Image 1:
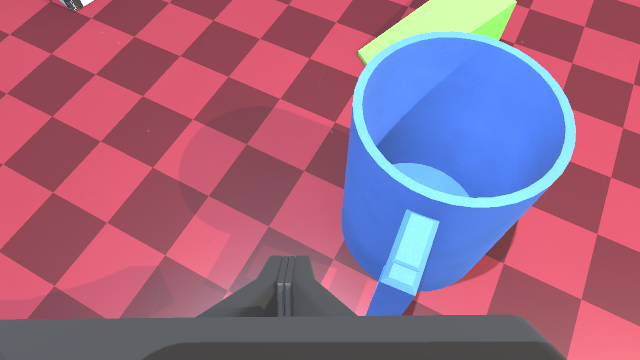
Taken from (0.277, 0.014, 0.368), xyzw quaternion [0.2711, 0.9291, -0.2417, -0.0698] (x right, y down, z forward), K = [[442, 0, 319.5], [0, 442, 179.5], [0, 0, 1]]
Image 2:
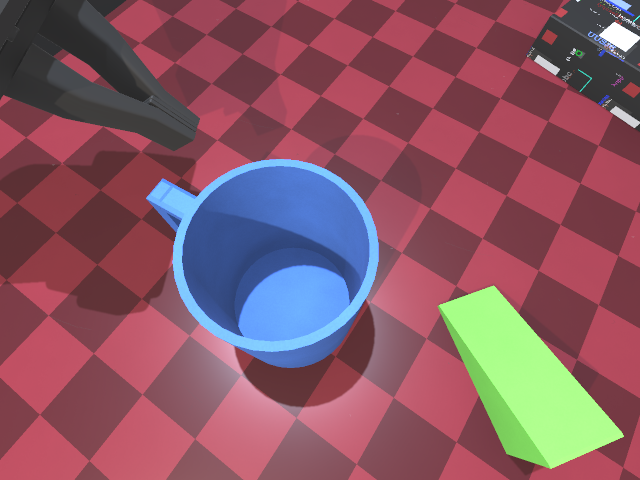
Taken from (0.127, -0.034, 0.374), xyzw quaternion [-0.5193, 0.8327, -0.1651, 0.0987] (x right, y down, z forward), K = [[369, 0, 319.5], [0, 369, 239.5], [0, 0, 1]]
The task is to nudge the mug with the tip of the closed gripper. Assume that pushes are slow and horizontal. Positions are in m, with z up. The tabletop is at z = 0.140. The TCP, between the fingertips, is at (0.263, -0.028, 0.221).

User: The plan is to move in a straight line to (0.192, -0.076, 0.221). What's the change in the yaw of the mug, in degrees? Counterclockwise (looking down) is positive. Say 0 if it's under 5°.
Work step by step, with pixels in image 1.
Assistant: The push goes from (289, 281) to (375, 98).
In image 1, it goes mostly up.
The center of mass is at (424, 195). Projected to the push's height, it's at (443, 152).
The push's line passes left of the center of mass.
Pushing up, left of the center of mass, turns it clockwise.
Answer: -41

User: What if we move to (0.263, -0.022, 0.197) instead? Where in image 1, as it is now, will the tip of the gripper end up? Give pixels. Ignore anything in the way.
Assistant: (300, 312)

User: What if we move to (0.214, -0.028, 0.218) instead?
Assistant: (403, 214)

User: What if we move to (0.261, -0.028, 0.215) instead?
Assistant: (295, 283)

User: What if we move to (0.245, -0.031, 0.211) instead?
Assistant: (328, 256)

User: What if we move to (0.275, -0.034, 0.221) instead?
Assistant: (250, 283)

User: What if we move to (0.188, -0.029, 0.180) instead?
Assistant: (432, 217)

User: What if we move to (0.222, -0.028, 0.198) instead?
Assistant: (380, 244)
